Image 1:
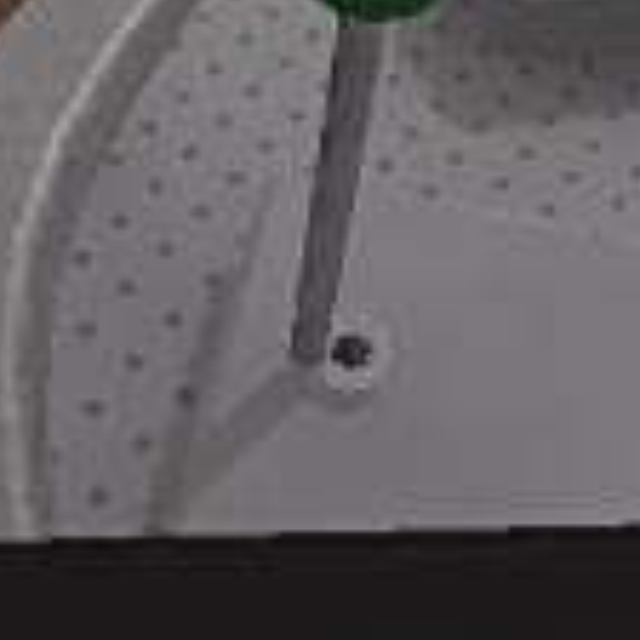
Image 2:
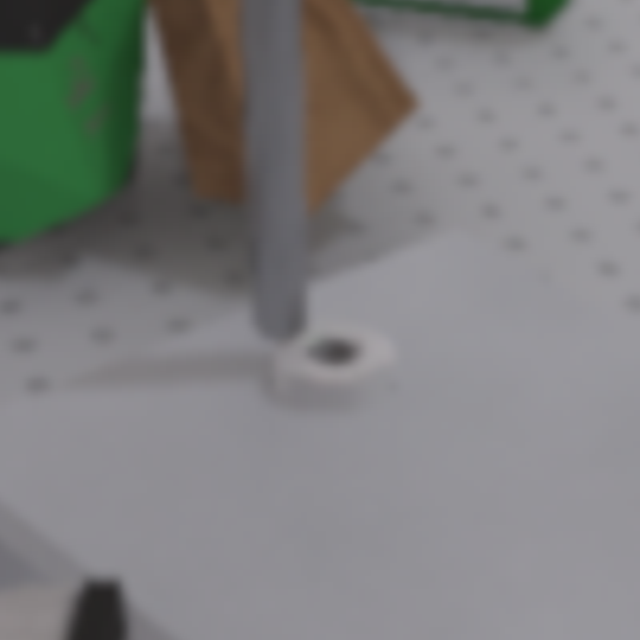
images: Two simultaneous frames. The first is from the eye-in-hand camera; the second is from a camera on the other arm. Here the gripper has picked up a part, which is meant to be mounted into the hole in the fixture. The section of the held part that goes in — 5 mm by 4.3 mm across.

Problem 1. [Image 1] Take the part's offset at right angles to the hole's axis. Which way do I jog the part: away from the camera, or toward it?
away
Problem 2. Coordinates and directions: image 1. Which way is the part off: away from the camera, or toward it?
toward
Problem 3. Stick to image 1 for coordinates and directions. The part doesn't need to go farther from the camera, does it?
Yes, it does.
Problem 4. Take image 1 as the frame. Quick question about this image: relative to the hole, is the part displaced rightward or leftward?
It's displaced leftward.
